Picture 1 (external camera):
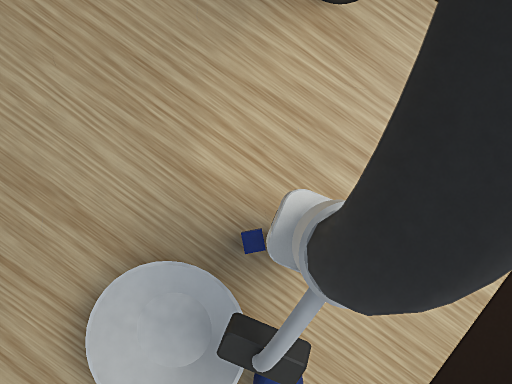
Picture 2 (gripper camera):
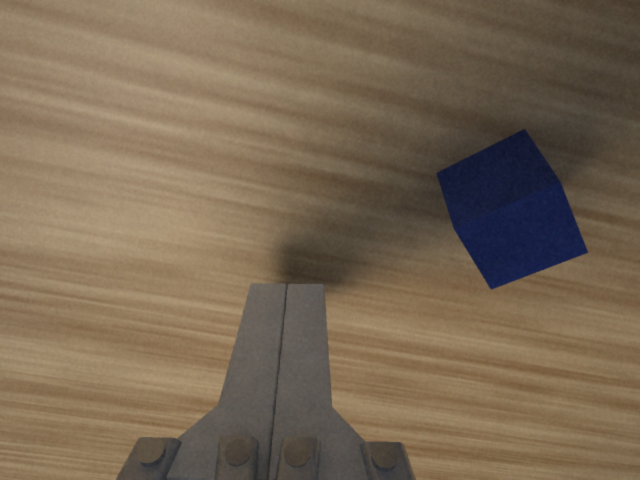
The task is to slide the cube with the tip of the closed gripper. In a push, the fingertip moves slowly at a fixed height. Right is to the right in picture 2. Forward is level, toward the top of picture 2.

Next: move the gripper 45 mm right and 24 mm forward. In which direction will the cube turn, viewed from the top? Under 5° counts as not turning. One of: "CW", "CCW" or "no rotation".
CCW

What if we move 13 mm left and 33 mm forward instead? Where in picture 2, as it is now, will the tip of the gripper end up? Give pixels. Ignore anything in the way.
(219, 204)
